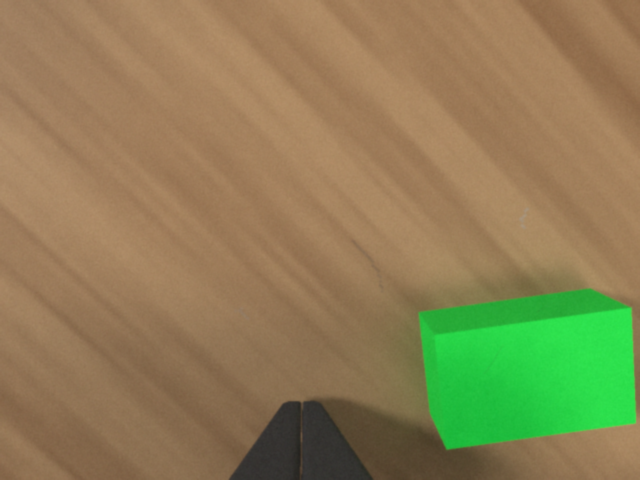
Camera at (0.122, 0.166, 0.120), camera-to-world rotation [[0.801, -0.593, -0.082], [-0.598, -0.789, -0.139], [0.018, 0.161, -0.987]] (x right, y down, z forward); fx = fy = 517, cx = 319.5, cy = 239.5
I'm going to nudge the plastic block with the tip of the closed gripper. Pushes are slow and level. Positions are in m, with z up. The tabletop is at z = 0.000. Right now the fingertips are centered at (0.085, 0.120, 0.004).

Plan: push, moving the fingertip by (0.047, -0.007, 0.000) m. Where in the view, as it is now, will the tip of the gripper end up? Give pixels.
(480, 313)

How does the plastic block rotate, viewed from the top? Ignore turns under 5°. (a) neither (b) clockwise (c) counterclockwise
b

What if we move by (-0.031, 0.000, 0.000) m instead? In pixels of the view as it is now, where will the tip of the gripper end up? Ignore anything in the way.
(200, 477)
